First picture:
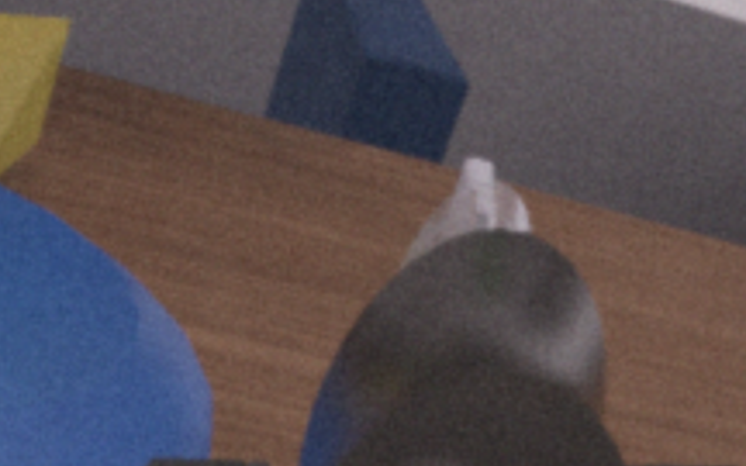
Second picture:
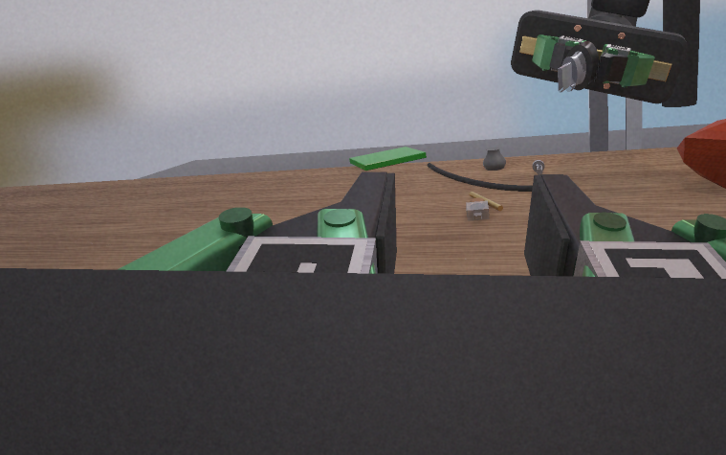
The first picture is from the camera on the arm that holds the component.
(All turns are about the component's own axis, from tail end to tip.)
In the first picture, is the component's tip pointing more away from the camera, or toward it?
Away

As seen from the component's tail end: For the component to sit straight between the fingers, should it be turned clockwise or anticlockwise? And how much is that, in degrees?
16° anticlockwise

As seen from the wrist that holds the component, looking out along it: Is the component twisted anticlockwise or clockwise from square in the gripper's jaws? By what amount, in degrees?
16° clockwise

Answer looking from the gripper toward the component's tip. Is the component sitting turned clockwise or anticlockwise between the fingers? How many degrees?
16° clockwise

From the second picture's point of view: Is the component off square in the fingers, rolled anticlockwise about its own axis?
Yes
